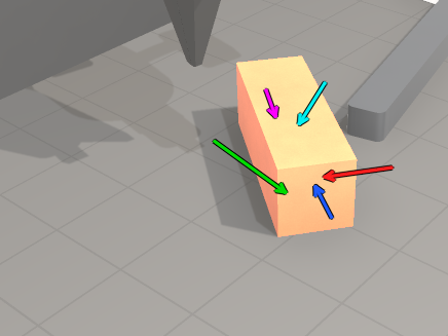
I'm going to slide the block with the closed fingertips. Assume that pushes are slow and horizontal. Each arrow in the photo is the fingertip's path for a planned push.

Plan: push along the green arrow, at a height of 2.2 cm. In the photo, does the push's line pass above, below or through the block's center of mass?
Below it

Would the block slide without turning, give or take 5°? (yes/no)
no
